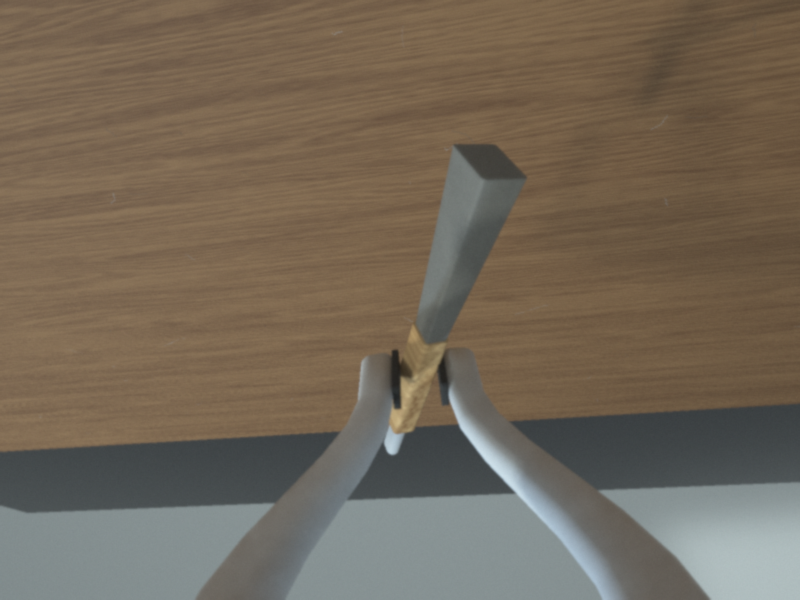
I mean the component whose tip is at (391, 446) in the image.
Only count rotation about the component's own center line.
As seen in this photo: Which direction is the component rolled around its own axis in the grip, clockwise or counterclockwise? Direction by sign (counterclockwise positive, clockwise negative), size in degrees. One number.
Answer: 19
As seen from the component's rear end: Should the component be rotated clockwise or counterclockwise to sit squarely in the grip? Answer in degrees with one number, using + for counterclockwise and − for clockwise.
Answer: -19
